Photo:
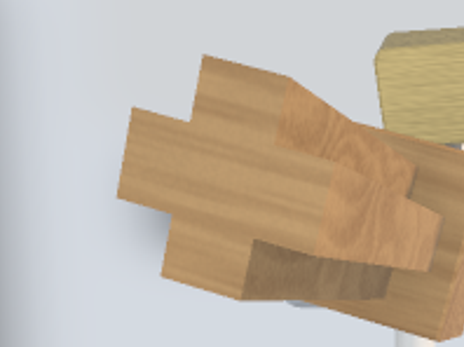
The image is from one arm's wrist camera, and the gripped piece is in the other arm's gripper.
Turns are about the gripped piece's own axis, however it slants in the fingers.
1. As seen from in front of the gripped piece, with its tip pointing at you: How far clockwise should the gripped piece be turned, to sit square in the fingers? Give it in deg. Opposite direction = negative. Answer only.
-17
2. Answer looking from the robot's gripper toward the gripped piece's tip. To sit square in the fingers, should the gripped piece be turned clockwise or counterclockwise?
Clockwise
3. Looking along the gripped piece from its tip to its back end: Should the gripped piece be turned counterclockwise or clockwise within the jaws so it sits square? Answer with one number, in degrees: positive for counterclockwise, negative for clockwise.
17
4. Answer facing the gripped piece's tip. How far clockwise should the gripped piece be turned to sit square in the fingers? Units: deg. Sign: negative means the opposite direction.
-17
